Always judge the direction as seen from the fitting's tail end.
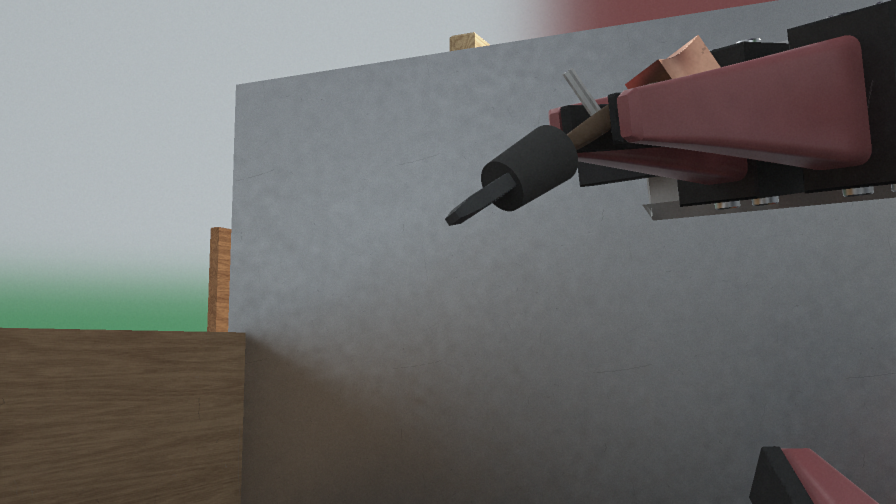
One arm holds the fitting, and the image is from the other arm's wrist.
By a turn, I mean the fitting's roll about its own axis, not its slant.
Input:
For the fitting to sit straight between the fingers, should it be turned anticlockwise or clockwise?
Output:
Anticlockwise

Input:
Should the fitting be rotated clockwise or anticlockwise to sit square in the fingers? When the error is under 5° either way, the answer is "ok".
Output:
Anticlockwise

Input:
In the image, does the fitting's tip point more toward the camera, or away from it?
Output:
Toward
